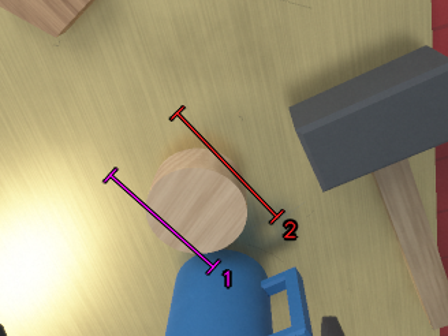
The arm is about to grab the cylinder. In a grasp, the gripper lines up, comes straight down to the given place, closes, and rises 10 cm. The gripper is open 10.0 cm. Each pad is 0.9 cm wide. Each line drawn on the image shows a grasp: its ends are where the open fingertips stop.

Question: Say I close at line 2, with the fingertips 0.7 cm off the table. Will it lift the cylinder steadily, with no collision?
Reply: No.
